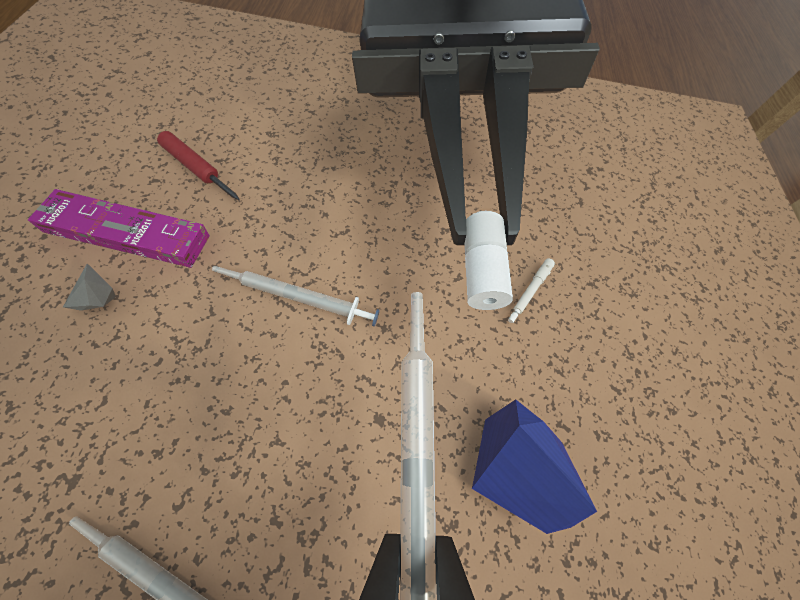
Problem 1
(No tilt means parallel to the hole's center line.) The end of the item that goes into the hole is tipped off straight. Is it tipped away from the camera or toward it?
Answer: toward
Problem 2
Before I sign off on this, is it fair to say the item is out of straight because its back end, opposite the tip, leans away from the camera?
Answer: Yes
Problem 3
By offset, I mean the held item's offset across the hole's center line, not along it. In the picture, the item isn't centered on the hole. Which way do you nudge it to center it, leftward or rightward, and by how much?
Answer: Rightward, 24.2 mm
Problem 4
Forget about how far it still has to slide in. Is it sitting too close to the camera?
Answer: Yes
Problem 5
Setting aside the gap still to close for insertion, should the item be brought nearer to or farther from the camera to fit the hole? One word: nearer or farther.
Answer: farther
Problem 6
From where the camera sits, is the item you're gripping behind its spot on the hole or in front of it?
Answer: In front
